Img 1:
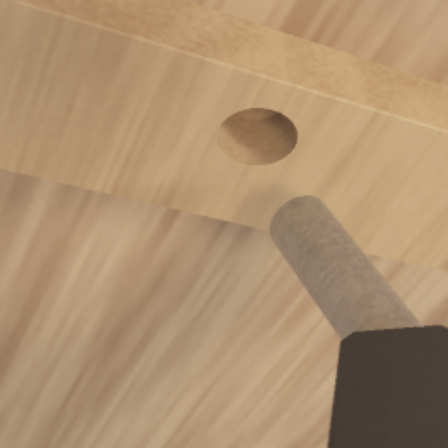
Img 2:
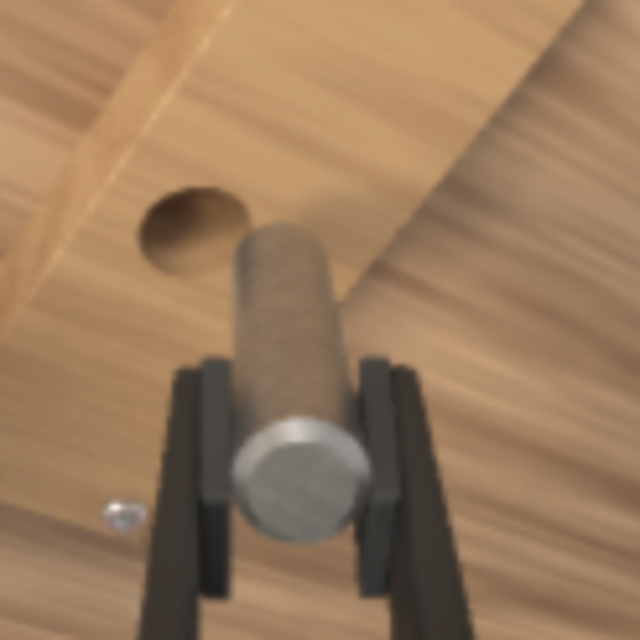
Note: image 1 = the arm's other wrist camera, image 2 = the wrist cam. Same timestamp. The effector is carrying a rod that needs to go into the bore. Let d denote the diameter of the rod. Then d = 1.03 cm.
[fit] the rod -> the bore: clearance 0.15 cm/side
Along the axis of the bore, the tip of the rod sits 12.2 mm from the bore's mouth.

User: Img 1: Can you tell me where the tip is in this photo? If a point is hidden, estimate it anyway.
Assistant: (296, 218)

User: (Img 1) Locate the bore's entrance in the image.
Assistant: (257, 137)

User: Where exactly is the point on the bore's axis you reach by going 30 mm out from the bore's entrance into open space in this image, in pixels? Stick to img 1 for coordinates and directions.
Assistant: (263, 285)

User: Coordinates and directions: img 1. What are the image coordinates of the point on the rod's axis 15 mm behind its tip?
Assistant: (336, 272)

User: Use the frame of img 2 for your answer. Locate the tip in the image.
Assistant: (279, 265)

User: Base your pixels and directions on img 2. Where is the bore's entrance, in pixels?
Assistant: (195, 233)

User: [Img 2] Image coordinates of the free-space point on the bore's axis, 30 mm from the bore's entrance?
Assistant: (237, 422)

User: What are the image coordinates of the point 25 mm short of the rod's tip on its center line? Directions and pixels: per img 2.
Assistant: (288, 349)

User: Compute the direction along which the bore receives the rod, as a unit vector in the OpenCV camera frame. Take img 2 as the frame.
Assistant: [-0.16, -0.56, 0.81]

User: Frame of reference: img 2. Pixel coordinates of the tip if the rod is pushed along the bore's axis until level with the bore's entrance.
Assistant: (260, 195)

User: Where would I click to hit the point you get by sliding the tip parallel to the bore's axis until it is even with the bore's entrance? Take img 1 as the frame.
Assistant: (292, 164)

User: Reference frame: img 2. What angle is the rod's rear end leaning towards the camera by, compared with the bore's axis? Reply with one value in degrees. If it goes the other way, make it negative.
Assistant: 24

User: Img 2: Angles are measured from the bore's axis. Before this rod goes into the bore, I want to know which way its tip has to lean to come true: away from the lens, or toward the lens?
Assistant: Toward the lens

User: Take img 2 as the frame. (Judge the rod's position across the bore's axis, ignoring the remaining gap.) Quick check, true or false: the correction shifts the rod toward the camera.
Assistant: False

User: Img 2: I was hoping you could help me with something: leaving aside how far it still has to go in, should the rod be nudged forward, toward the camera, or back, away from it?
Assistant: back

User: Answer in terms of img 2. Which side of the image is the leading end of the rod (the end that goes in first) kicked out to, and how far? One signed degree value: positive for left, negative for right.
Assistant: -4°
